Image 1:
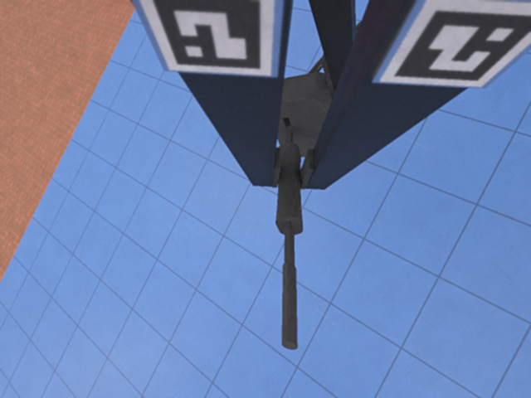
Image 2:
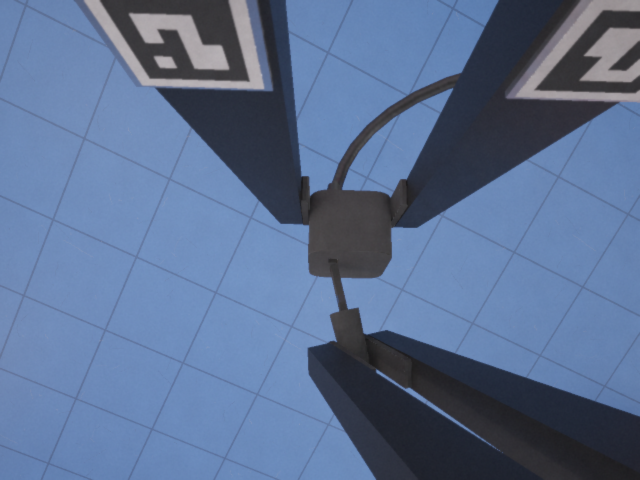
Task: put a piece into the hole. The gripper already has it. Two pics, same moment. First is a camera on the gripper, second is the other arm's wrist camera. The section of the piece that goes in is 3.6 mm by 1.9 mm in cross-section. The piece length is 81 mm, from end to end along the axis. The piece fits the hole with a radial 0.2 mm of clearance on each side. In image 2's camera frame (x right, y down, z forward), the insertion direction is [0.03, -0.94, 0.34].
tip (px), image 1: [289, 129]
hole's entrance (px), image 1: [287, 122]
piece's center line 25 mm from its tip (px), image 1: [289, 176]
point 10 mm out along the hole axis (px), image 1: [280, 139]
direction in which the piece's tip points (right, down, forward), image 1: [0.04, -0.78, 0.62]
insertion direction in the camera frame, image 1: [0.30, -0.76, 0.58]
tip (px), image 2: [333, 265]
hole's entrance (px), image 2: [333, 261]
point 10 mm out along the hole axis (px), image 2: [332, 296]
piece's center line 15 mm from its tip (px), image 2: [345, 318]
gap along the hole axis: 0.4 mm
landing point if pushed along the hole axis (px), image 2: [333, 264]
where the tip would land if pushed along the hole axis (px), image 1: [289, 128]
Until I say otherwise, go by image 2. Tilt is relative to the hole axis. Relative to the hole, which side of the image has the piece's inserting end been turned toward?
Left
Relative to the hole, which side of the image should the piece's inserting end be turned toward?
Right
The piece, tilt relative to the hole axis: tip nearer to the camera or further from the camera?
nearer
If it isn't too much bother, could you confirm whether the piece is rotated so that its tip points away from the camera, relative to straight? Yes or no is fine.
No
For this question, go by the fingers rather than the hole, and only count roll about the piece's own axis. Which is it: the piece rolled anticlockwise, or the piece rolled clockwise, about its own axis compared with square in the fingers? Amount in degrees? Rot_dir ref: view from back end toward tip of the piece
Can't tell exactly from this view: probably between 11 deg anticlockwise and 40 deg anticlockwise. A closer look or another angle would help.
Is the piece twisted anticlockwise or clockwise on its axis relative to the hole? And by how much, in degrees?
Unclear from this view: somewhere between 29 deg clockwise and 0 deg. I'd look again from closer, or from another side.
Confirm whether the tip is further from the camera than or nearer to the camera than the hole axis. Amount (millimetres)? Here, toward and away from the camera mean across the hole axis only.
3.2 mm further
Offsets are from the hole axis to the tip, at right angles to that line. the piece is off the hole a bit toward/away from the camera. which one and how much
away, 3.2 mm
